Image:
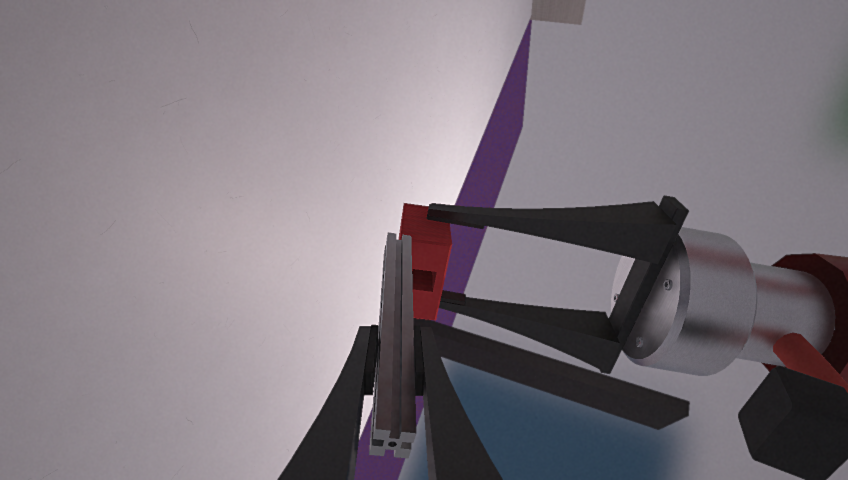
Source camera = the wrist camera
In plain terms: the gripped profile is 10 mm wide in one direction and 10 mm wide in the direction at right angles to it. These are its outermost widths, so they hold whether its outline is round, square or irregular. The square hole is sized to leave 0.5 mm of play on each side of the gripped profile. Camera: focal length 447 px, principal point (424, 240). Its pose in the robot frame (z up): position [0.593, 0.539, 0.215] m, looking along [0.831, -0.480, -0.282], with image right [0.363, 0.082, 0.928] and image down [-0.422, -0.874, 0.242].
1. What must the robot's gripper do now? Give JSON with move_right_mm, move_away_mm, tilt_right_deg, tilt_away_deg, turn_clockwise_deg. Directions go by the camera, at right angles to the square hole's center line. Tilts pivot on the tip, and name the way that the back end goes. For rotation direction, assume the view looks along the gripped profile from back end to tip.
{"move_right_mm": 11.8, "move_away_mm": 19.8, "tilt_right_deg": -2, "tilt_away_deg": -2, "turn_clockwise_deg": -3}
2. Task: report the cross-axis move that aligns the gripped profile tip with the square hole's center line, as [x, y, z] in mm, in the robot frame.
[4.6, -19.4, 11.6]
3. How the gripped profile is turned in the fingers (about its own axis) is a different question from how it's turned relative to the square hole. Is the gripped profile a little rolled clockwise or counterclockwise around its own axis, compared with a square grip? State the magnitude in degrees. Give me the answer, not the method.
9 degrees clockwise
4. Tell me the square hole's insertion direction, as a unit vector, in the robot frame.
[0.93, 0.00, -0.37]
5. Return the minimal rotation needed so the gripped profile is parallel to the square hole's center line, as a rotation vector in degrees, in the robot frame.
[-1, -2, -2]
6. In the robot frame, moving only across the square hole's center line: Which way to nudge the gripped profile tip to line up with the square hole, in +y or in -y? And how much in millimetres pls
19 mm -y
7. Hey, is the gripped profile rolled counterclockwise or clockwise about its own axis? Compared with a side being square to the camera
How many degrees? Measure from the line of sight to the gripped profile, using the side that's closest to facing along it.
9 degrees clockwise
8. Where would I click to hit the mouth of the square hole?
(422, 280)
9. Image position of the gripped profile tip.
(397, 244)
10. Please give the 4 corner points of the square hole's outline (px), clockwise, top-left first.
(412, 268), (436, 272), (432, 291), (409, 288)
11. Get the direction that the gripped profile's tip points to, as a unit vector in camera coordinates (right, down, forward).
[-0.04, -0.51, 0.86]
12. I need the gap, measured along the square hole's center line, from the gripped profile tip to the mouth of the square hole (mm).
2
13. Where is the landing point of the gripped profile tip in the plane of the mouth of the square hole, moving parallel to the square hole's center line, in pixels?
(397, 241)
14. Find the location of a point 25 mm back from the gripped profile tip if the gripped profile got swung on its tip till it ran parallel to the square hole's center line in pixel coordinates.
(394, 276)
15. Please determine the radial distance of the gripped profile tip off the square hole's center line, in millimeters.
23
